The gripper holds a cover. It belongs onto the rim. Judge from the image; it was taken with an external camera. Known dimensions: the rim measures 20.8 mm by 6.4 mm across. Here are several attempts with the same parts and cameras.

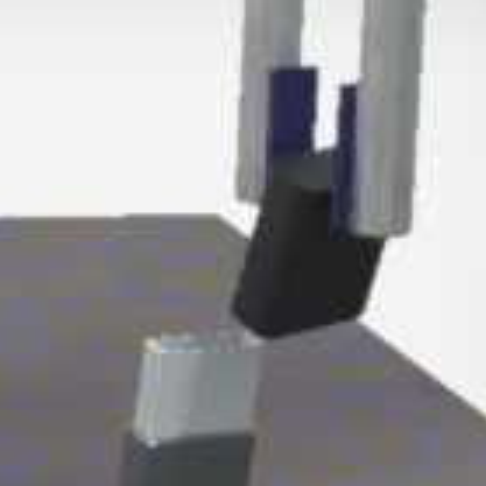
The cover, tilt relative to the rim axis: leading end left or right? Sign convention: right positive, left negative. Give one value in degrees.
-6

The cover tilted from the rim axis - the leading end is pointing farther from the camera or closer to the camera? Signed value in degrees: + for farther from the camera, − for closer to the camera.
+9

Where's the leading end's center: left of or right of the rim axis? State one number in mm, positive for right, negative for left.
+15

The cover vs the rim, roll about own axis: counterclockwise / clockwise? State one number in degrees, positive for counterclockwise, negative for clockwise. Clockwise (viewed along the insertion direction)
+12

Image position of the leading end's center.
(297,312)

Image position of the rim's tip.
(205,342)

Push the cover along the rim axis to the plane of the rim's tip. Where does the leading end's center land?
(289,362)

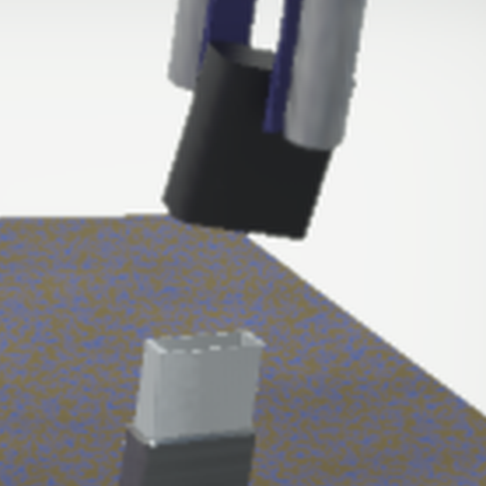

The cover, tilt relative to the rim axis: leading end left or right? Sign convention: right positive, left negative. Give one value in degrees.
-9

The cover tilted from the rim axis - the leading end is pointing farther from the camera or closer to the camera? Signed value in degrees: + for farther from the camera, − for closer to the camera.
-1

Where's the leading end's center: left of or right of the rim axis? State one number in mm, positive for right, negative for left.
+2

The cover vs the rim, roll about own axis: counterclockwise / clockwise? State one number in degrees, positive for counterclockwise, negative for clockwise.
-11

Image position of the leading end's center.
(233,220)

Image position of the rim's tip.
(205,342)

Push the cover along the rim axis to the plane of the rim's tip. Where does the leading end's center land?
(215,341)

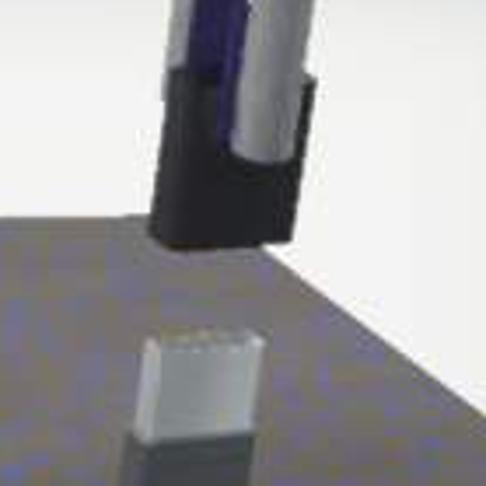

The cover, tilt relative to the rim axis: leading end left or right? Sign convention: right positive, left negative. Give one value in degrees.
0

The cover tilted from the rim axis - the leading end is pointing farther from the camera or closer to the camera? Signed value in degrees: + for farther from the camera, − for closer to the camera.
0

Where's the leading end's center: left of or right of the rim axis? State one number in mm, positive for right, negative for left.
0

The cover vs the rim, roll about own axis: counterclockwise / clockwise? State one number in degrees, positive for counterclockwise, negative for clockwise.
0

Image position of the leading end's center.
(220,237)

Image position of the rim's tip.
(205,342)

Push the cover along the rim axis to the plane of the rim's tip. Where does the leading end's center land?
(205,342)

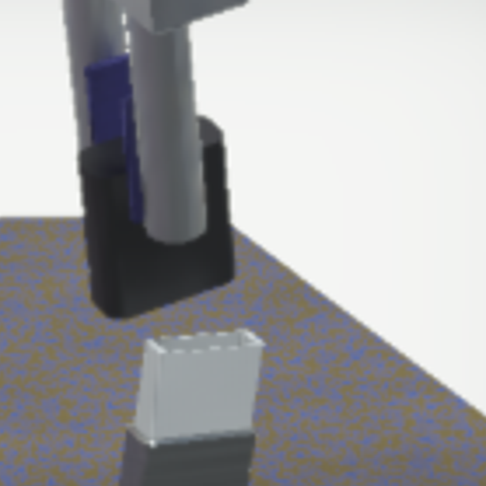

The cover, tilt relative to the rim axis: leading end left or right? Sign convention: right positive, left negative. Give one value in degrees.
+11

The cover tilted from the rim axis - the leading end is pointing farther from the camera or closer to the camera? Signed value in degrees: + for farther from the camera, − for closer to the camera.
+13

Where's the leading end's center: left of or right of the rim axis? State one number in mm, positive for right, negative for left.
-8

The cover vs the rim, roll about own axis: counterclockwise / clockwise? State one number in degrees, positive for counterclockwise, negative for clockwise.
-1

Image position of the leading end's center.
(164,287)

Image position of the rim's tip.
(205,342)

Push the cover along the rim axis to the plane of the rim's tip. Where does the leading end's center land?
(161,308)

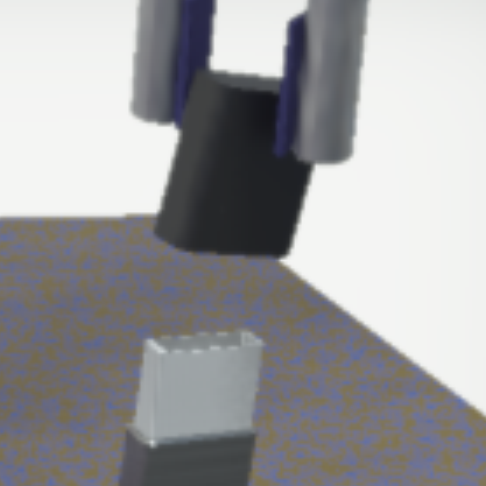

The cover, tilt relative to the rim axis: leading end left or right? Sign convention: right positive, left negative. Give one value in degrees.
-7

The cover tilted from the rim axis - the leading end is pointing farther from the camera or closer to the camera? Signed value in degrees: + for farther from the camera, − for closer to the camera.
-6

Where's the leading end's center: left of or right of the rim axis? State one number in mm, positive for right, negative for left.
0

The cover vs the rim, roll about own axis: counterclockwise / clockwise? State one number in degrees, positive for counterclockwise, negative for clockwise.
+6

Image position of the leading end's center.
(221,244)

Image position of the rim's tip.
(205,342)

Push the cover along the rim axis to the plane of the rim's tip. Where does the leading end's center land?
(208,334)

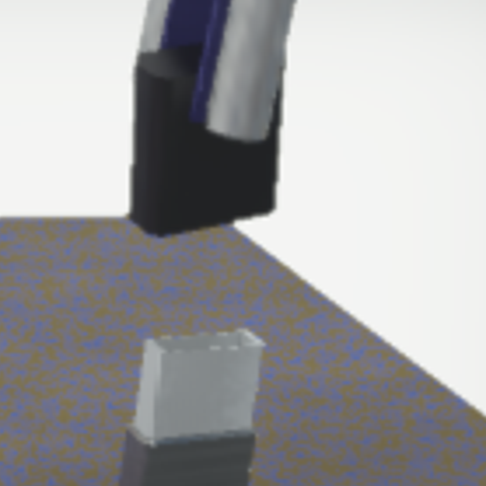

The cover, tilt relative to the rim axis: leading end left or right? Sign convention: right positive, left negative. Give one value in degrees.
+5

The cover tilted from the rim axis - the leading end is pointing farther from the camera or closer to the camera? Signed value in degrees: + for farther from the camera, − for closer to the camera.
+7

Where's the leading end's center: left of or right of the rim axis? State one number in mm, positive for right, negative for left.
-4

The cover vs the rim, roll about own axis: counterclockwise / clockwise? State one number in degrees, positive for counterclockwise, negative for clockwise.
0

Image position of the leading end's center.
(203,213)

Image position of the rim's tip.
(205,342)

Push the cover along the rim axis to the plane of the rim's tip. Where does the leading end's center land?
(185,333)

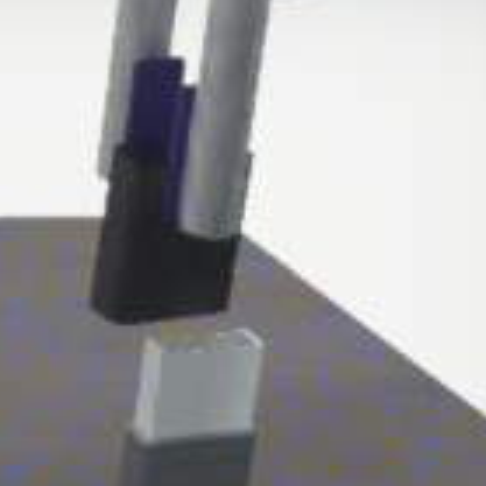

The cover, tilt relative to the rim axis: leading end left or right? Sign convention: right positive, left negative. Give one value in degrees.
-1

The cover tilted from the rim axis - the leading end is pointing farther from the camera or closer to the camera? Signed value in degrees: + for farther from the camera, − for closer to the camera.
0

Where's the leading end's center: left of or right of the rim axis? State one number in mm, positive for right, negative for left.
-9

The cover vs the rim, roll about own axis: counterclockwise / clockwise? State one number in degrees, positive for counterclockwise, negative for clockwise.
+7

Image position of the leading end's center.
(158,307)

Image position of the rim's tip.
(205,342)

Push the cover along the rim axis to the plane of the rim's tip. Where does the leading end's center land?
(157,314)

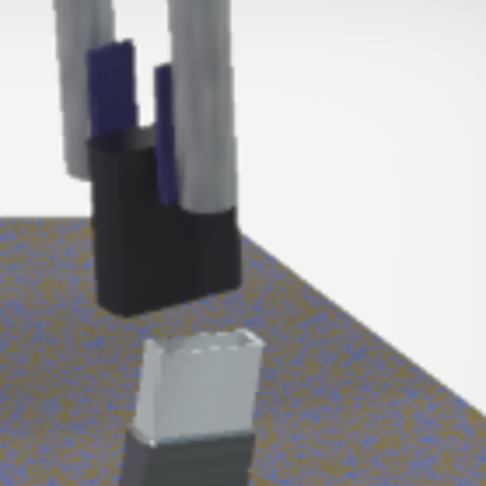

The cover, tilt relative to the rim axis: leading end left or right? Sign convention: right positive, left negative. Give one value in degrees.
+11

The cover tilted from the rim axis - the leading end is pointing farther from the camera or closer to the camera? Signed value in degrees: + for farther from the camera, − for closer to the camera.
0

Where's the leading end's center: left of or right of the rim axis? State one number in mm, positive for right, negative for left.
-7

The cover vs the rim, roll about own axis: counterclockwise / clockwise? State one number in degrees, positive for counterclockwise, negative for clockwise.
+2

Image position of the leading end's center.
(170,294)

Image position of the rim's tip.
(205,342)

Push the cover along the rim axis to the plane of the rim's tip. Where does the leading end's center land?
(165,331)
